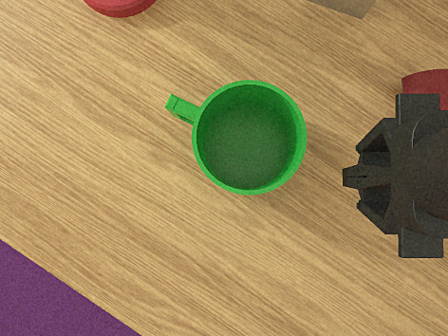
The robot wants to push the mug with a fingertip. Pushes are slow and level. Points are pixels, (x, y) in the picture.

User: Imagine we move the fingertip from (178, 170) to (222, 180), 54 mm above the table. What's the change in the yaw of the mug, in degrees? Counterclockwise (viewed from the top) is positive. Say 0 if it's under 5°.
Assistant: 24
